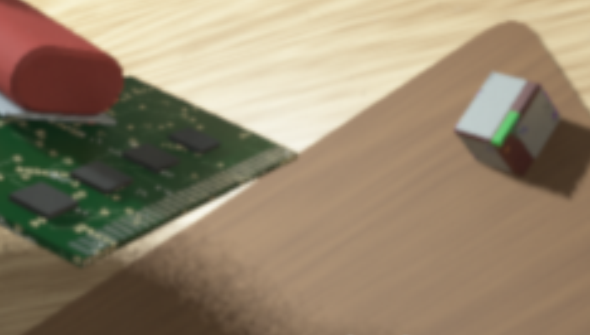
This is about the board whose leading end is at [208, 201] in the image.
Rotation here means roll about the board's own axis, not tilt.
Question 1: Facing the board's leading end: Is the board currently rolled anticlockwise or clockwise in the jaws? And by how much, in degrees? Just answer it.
7° anticlockwise
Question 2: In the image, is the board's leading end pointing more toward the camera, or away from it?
toward
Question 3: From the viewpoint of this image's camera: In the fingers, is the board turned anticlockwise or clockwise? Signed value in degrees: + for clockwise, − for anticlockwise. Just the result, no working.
-7
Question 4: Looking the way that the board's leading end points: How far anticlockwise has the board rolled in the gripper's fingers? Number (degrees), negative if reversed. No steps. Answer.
-7
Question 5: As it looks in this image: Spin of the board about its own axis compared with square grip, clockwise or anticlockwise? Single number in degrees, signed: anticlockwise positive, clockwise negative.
+7
